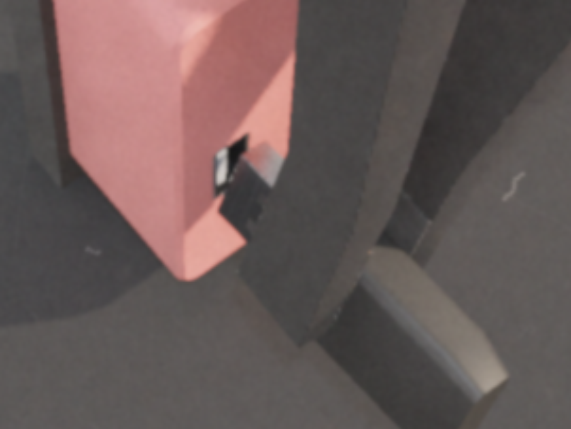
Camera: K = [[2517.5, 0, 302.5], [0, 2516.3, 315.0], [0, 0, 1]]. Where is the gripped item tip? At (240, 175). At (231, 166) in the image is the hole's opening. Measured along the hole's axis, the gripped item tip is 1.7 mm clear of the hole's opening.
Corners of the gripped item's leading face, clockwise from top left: (240, 153), (265, 138), (239, 196), (214, 211)
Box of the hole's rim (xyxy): [215, 133, 247, 198]
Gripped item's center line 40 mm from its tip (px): (460, 401)
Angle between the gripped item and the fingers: 89.2°
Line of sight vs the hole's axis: 70.1°
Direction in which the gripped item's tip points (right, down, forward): [-0.67, -0.69, 0.25]
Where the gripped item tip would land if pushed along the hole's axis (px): (231, 165)
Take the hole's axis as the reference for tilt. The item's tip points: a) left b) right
a
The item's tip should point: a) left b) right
b
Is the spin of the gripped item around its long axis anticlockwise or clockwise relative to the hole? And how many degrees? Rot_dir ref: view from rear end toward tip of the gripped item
Clockwise, 19.8°
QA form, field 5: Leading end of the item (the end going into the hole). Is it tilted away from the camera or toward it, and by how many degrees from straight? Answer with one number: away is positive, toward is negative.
-1.6°
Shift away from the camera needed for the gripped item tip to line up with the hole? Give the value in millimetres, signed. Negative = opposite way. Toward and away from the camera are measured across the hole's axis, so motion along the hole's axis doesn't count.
0
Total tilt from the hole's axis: 3.5°
